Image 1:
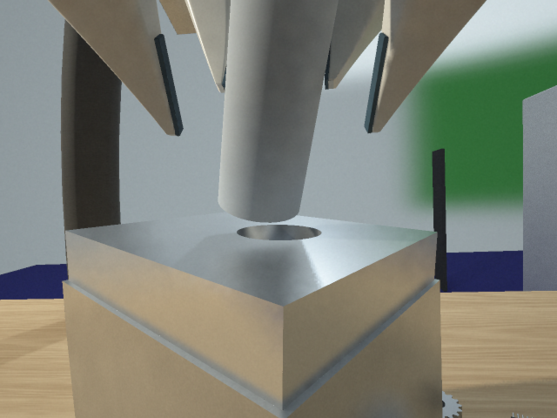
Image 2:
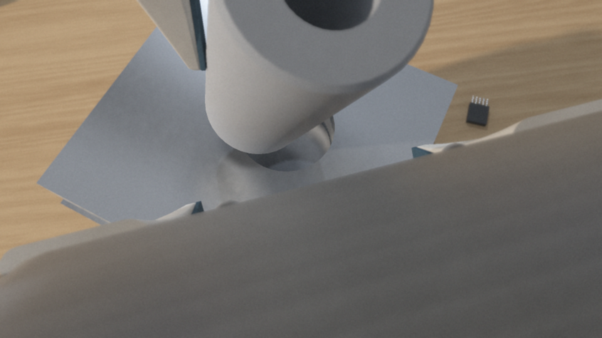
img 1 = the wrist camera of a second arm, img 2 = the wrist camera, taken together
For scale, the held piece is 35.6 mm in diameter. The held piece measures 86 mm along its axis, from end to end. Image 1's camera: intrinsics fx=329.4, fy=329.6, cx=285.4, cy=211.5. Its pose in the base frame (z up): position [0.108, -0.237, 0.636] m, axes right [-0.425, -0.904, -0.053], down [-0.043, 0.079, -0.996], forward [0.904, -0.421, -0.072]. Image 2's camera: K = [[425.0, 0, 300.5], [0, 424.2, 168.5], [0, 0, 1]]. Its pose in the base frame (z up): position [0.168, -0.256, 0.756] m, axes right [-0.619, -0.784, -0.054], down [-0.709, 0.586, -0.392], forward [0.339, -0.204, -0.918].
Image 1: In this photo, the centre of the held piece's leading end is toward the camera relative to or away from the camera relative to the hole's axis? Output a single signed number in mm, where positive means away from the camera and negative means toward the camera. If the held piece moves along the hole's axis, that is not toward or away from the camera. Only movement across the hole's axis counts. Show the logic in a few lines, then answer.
Image 1: leading end at [259, 202], hole at [279, 231]
Image 2: leading end at [257, 103], hole at [286, 126]
Let g be the gap along the axis, d the offset away from image 1's camera, and s the offset to the right in image 1
s ≈ -8.6 mm
In image 1 it looks 12.4 mm out along the axis: 0.98 g + 0.18 d + 0.01 s = 12.4
In image 2 it looks 8.2 mm out along the axis: 0.45 g + 0.87 d + 0.21 s = 8.2
Solving: g = 11.7 mm, d = 5.4 mm
Final answer: +5.4
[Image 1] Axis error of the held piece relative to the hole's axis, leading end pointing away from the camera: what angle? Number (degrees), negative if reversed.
+19
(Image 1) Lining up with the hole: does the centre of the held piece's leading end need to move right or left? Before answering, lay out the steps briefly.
Leading end at [259, 202], hole at [279, 231]
Gap along the axis ≈ 11.7 mm
Pushed straight in, it lands at [259, 229]
Its miss has a component of 19.8 px left
Scale that way ≈ 2.31 px/mm
Offset = 19.8 / 2.31 = 8.6 mm
Final answer: right
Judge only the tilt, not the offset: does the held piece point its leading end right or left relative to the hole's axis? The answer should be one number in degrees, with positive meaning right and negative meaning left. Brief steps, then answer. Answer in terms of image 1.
Leading end at [259, 202]
50 mm back along its center line: [274, 81]
If it were straight, that would be at [259, 83]
The difference has a component of 15.5 px right
At about 2.54 px/mm, that's 15.5 / 2.54 = 6.1 mm
Its tail end leans asin(6.1 / 50) = 7° that way, so its leading end points left
Final answer: -7
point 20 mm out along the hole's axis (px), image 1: [279, 184]
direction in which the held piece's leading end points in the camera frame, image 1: [-0.15, 0.89, 0.44]
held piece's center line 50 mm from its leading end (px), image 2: [285, 55]
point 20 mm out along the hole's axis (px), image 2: [285, 98]
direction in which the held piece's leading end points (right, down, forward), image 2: [-0.23, 0.07, 0.97]
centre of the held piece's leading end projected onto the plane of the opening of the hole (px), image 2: [260, 118]
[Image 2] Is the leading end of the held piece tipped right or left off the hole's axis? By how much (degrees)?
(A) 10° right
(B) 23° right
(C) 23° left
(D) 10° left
D
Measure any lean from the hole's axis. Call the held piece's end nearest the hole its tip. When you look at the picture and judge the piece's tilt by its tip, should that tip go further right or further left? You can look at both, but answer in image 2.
The tip should go further right.
